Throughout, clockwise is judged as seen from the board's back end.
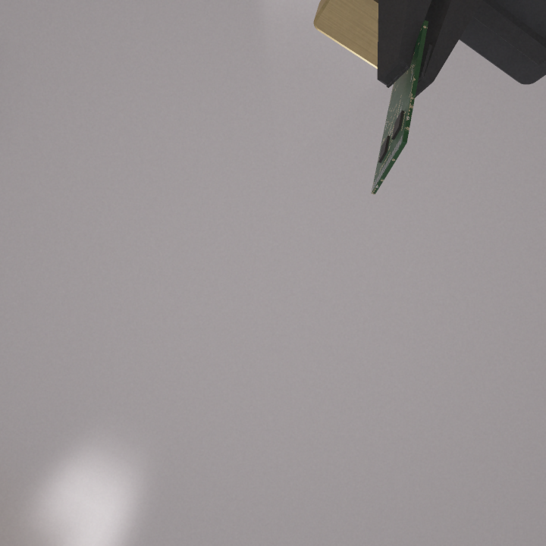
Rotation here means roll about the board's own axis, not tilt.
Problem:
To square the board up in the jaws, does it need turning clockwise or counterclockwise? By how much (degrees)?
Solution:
16 deg counterclockwise

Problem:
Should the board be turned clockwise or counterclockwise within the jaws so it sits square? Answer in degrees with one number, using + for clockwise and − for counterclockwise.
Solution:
-16
